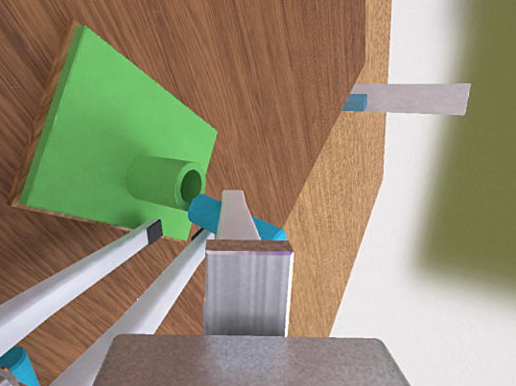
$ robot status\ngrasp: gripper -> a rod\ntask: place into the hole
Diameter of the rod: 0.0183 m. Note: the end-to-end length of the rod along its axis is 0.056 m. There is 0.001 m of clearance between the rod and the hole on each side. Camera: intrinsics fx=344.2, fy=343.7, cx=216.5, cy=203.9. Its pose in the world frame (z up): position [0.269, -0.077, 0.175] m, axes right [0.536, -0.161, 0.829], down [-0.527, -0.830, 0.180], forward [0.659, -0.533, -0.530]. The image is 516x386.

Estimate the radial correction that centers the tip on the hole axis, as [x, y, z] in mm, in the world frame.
[3.8, 11.6, 0.0]

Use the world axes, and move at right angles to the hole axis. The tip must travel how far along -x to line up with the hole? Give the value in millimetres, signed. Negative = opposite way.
-3.8

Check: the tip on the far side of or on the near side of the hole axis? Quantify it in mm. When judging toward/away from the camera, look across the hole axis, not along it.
4.3 mm to the far side

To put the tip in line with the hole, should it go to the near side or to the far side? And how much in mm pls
4.3 mm to the near side

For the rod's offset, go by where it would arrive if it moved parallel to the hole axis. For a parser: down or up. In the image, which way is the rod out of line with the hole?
down

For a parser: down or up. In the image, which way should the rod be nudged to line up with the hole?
up

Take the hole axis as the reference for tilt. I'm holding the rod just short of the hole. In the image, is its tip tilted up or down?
Up

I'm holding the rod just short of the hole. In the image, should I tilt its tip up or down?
Down
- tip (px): (196, 207)
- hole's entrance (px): (191, 186)
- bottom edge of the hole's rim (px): (187, 203)
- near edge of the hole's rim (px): (181, 184)
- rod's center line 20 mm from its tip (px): (223, 220)
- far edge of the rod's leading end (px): (203, 208)
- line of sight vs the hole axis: 53°
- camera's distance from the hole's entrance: 20.3 cm
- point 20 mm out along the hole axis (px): (219, 192)
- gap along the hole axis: 3.6 mm
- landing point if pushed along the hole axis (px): (191, 206)
